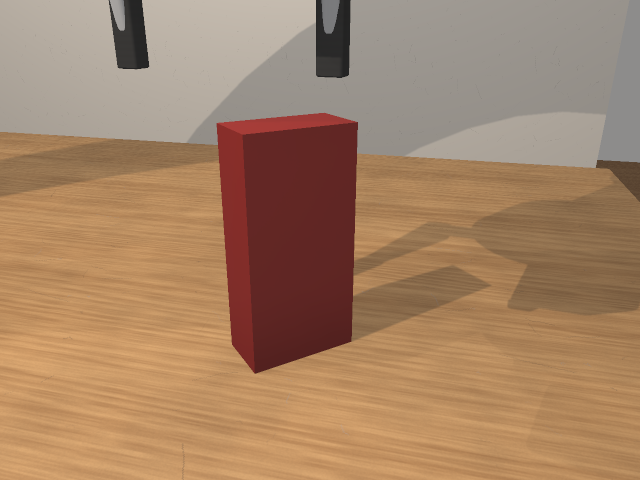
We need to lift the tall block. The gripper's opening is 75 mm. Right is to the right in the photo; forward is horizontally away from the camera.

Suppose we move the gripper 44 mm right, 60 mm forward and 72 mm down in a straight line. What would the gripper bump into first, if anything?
Nothing
